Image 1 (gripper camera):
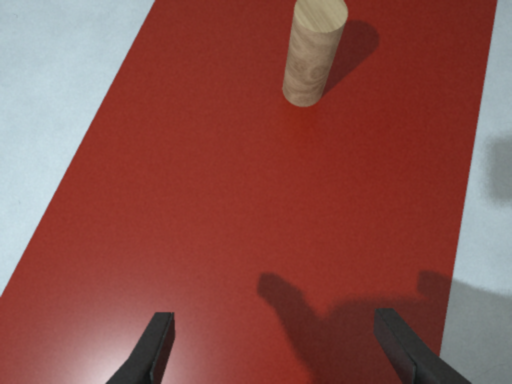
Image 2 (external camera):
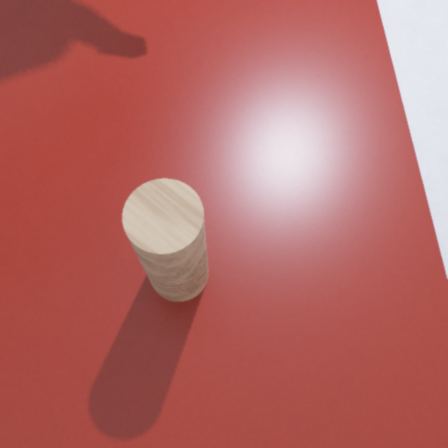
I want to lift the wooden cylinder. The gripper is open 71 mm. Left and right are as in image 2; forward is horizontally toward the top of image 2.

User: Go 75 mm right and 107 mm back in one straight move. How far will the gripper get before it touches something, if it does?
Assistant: All the way
